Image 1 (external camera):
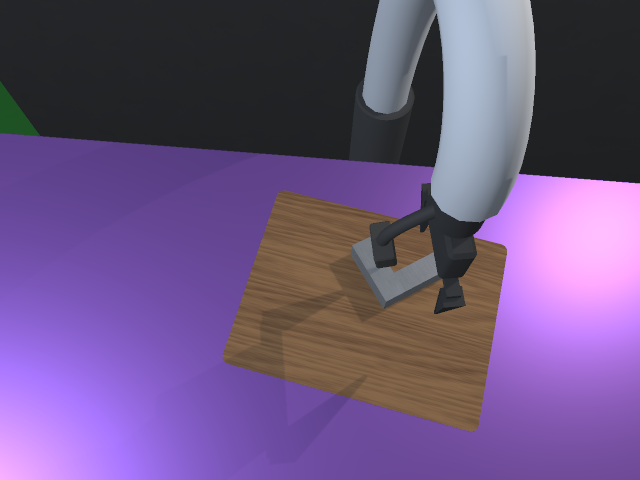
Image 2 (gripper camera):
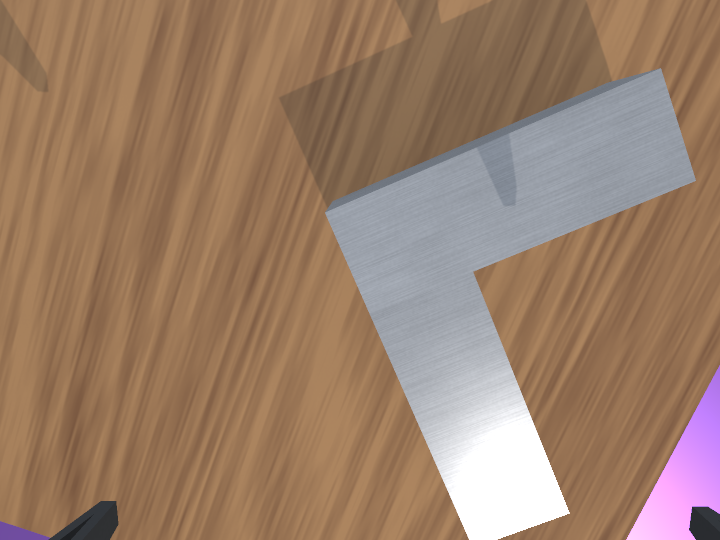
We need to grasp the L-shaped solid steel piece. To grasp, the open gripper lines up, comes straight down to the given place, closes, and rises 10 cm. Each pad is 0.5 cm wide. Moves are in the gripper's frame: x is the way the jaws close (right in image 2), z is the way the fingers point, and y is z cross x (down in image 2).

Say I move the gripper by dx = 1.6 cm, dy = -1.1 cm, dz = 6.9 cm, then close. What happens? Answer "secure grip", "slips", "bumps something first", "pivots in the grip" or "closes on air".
pivots in the grip

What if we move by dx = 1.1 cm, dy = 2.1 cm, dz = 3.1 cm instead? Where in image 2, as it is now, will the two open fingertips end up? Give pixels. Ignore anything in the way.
(224, 512) and (657, 516)
